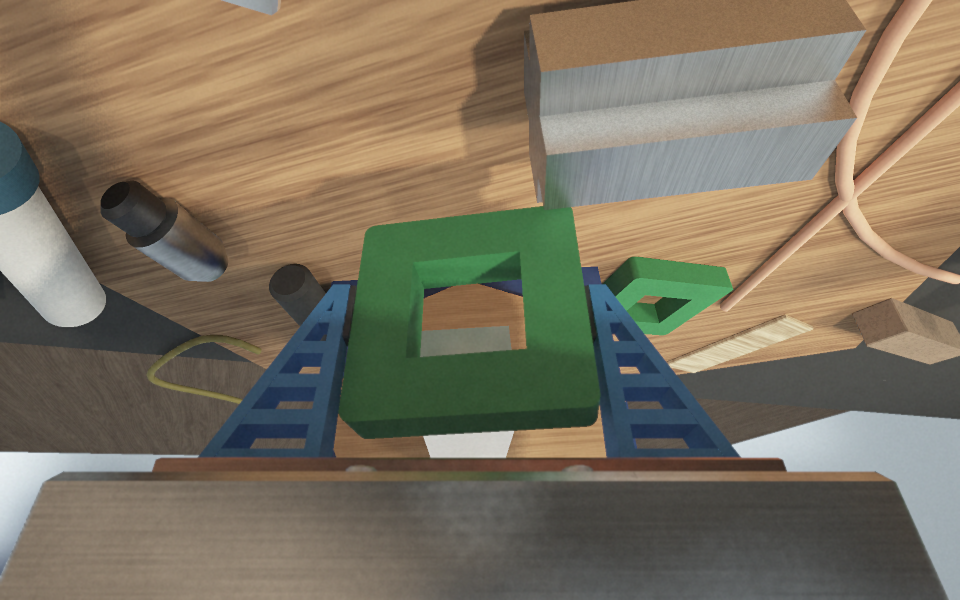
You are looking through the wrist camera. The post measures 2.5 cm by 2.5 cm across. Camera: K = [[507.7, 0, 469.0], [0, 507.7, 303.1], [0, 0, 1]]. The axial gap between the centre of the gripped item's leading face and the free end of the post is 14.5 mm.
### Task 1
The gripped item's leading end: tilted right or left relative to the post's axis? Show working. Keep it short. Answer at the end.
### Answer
Leading end at (473, 327)
10 mm back along its center line: (466, 305)
If it were straight, that would be at (473, 308)
The difference has a component of 7.5 px left
At about 4.46 px/mm, that's 7.5 / 4.46 = 1.7 mm
Its back end leans asin(1.7 / 10) = 10° that way, so its leading end points right
Answer: Right
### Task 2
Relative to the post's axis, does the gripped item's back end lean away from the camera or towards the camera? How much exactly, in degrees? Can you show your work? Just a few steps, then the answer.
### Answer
Leading end at (473, 327)
10 mm back along its center line: (466, 305)
If it were straight, that would be at (473, 308)
The difference has a component of 3.5 px away from the camera
At about 3.96 px/mm, that's 3.5 / 3.96 = 0.9 mm
Its back end leans asin(0.9 / 10) = 5° that way, so its leading end points towards the camera
Answer: Away, 5°
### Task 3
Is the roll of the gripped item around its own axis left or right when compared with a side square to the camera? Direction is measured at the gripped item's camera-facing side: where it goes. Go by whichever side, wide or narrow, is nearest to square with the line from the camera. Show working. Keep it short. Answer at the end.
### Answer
Across its leading end, its midline runs from (369, 336) to (583, 317)
Square to the camera, that would run from (369, 360) to (576, 294)
So it's rolled about 15° left
Answer: Left
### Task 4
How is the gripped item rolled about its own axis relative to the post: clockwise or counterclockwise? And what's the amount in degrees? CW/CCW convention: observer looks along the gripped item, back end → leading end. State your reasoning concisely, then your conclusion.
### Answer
Across its leading end, its midline runs from (369, 336) to (583, 317)
Matched to the post, that would run from (368, 341) to (582, 312)
So it's rolled about 3° clockwise
Answer: Clockwise, 3°
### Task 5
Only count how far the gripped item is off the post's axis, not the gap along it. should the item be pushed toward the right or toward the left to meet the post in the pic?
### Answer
toward the left
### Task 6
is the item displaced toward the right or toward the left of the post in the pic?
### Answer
toward the right
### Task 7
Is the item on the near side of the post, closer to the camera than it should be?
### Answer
No
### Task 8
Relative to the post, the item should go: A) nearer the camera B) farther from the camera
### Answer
A
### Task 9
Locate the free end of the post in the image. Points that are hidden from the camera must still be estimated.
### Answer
(465, 371)
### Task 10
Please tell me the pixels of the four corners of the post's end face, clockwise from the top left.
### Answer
(417, 331), (508, 325), (519, 416), (418, 422)
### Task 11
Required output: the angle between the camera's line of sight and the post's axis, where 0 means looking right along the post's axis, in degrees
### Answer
20°
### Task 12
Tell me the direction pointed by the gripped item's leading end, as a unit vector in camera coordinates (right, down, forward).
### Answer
[0.17, 0.54, 0.83]
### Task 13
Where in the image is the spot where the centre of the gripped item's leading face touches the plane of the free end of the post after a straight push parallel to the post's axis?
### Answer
(472, 350)
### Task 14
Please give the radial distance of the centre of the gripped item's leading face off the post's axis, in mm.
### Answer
6.3 mm
